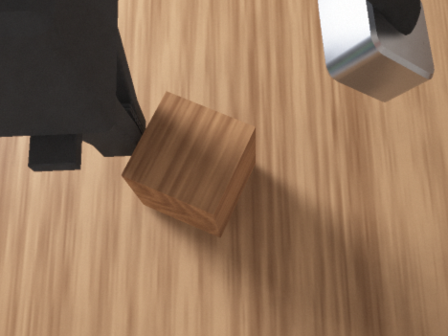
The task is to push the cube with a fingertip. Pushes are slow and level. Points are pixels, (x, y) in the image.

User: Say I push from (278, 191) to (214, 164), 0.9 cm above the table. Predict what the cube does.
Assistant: It slides, and turns counterclockwise by about 25° (seen from above).
